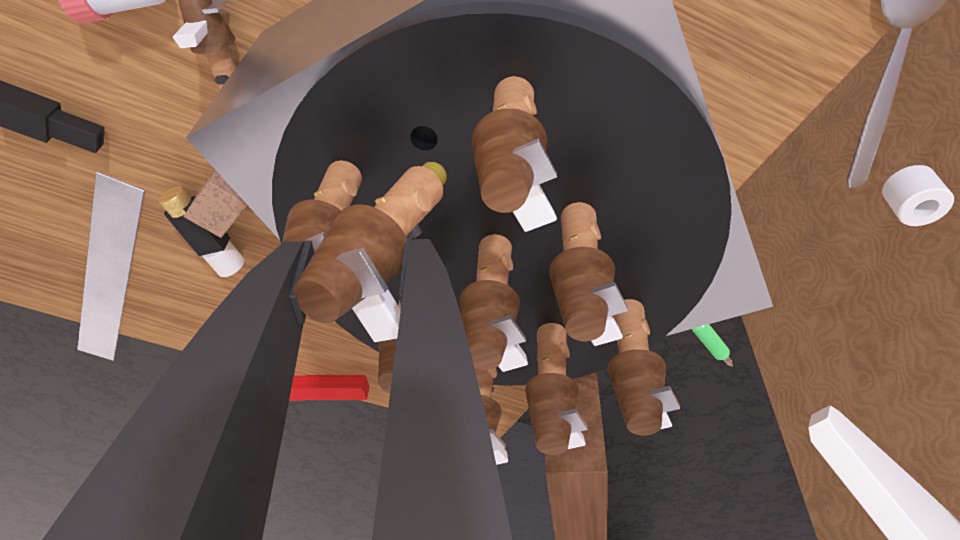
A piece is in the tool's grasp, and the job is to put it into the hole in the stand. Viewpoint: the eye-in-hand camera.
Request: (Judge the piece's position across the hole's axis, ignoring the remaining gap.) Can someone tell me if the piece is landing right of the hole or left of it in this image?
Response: It's landing right of it.

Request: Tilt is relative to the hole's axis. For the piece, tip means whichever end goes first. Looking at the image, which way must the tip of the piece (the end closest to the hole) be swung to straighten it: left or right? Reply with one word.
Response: left

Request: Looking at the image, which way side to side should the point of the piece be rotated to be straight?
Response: Left

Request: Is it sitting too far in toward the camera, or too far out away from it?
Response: Too far in toward the camera
